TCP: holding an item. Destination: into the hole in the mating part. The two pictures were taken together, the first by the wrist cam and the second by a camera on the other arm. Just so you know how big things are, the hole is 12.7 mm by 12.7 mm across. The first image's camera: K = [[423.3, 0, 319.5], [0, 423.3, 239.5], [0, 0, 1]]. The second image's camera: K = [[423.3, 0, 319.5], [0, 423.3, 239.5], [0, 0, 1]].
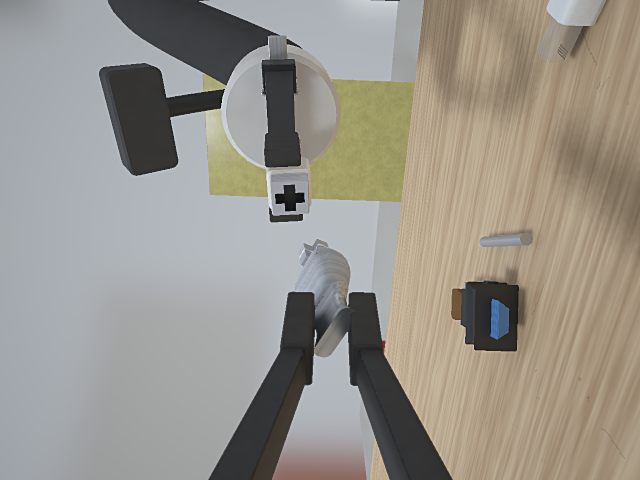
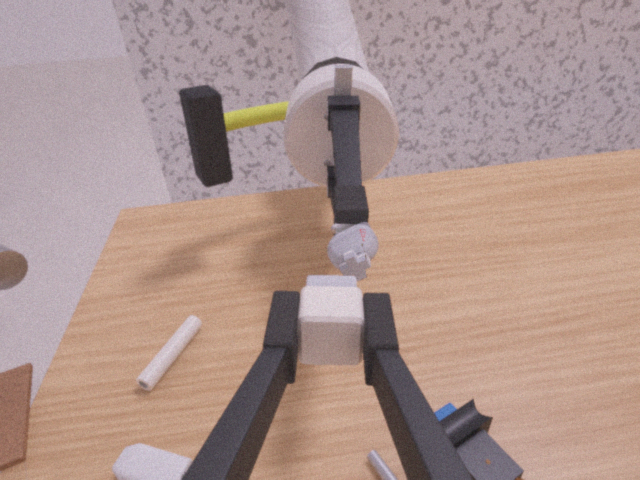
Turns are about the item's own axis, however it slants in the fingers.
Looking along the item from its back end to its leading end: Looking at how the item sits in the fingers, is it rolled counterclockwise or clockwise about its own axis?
Clockwise
